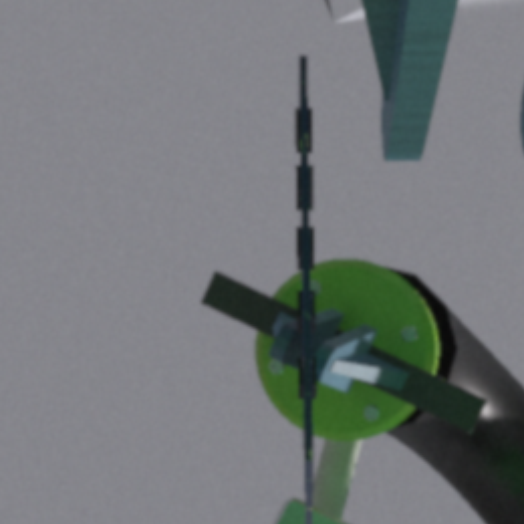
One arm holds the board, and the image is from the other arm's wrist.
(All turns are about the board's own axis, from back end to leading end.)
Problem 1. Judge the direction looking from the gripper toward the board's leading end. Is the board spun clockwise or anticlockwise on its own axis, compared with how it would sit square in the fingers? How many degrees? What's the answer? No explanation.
Clockwise, 28°
